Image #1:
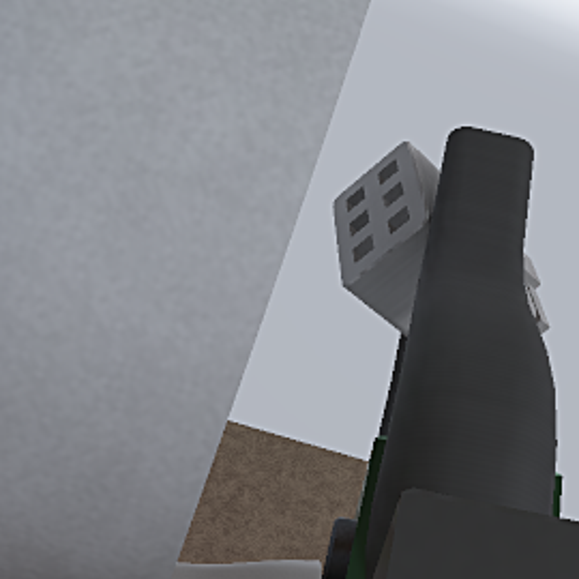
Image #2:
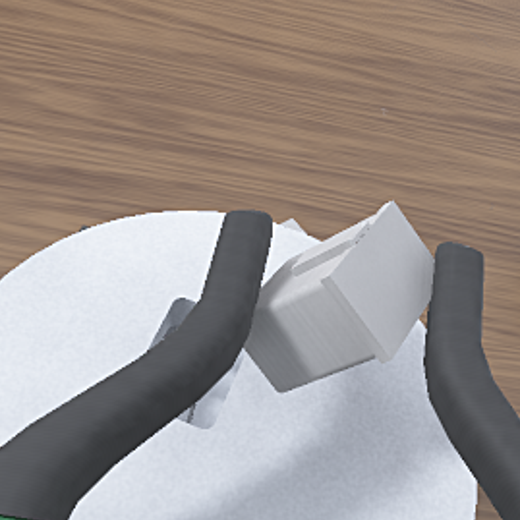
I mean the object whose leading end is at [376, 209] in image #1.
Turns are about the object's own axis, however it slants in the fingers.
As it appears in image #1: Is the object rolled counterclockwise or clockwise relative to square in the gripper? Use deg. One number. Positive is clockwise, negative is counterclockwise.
-26
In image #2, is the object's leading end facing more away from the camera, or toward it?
away
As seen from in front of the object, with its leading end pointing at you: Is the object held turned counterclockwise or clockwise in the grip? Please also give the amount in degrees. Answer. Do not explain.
counterclockwise, 26°
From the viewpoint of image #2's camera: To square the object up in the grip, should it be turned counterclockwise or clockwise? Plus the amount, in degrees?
counterclockwise, 26°
